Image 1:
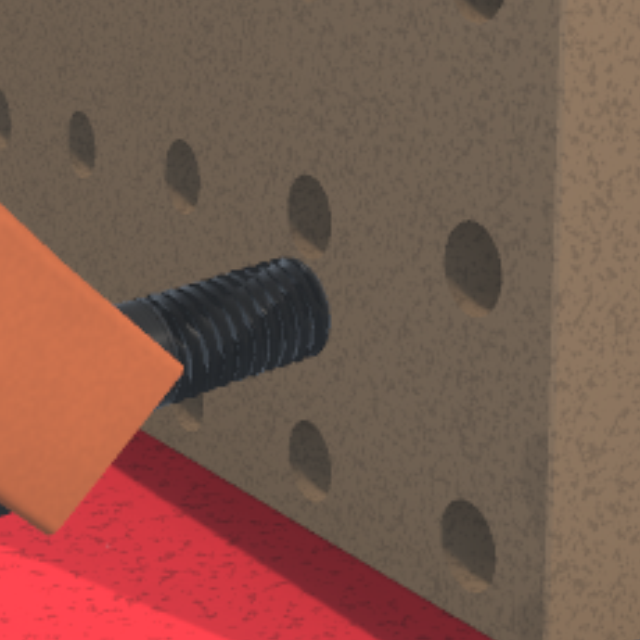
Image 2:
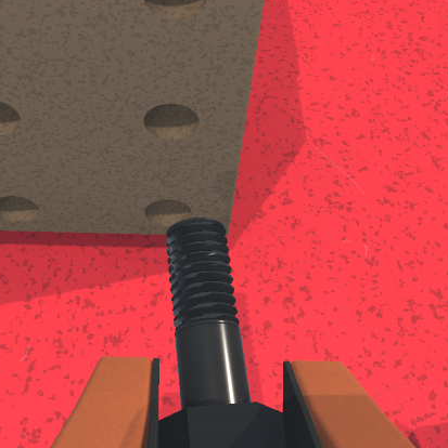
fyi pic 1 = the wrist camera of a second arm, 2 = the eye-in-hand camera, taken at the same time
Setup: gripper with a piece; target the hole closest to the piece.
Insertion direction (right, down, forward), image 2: [0.02, -0.71, 0.70]
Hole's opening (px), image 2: (171, 121)
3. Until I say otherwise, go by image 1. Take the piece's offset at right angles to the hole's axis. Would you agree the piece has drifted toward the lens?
Yes
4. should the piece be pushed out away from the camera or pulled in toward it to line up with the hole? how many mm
pushed out away from the camera, 4.7 mm
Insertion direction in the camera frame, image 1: [0.75, -0.10, 0.65]
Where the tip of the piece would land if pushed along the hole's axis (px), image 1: (495, 276)
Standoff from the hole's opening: 27.4 mm
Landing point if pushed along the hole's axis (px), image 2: (193, 122)
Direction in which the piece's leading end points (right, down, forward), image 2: [-0.07, -0.78, 0.62]
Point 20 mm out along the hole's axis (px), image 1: (334, 289)
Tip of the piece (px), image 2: (195, 230)
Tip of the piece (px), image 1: (301, 305)
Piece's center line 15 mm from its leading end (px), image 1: (185, 341)
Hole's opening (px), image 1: (472, 269)
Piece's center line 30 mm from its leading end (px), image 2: (214, 396)
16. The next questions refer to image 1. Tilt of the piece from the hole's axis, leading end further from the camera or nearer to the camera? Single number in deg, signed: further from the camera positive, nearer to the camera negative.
+4
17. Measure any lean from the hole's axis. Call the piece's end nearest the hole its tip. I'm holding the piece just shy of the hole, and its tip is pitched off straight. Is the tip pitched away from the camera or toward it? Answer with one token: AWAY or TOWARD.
AWAY
